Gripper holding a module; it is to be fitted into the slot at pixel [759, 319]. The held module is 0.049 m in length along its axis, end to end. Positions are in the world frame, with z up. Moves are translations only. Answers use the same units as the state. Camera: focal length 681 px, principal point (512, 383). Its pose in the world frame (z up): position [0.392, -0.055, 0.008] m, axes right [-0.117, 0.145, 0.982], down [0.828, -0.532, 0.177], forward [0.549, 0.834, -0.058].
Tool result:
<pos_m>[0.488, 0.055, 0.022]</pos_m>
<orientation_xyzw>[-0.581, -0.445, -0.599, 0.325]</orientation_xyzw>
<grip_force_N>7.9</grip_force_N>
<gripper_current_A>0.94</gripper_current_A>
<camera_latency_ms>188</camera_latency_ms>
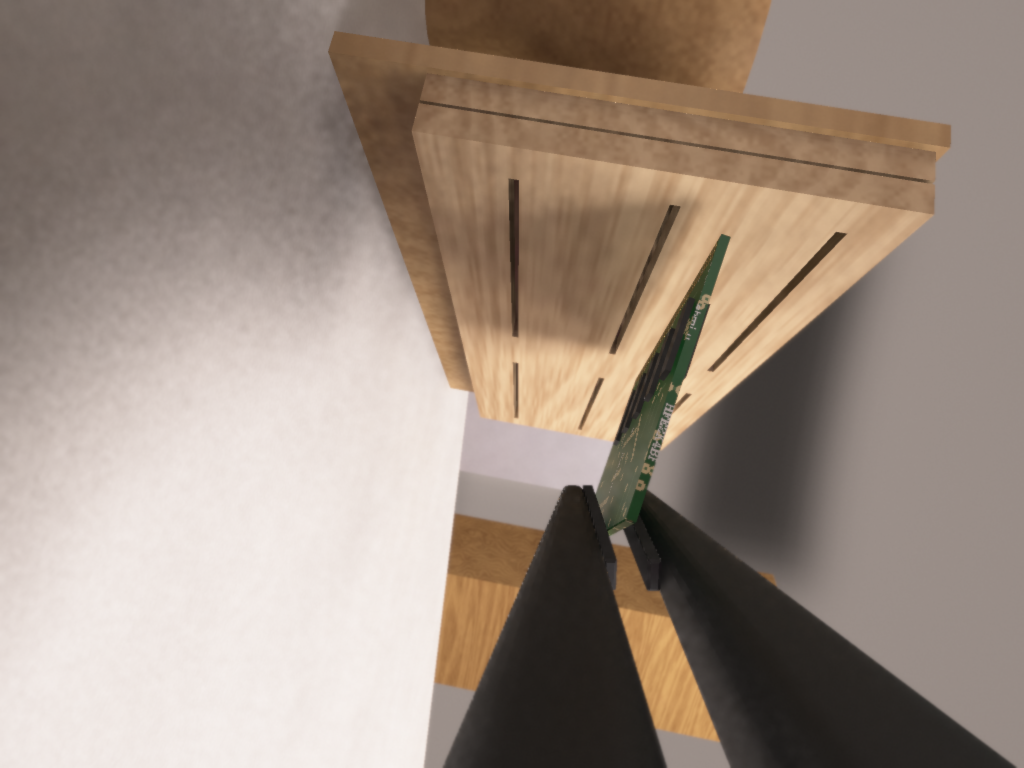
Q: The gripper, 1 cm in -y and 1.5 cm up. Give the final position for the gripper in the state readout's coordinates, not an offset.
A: [0.488, 0.045, 0.037]
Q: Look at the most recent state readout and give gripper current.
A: 0.94 A
